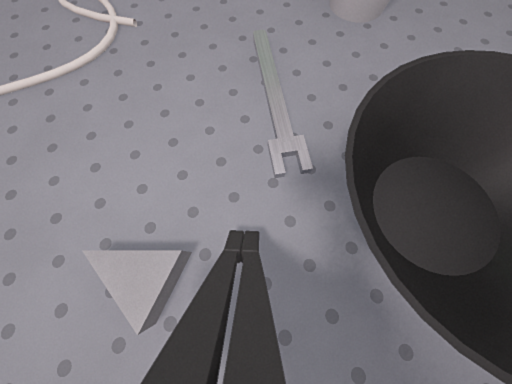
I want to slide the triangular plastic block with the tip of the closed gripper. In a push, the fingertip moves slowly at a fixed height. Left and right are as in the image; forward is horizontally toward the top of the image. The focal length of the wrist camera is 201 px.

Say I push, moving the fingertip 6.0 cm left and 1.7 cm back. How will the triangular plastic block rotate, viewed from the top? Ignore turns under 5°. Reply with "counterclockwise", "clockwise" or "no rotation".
counterclockwise

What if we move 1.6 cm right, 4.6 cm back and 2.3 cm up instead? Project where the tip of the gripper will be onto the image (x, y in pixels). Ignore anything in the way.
(273, 330)

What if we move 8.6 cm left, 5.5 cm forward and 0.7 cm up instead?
(124, 157)
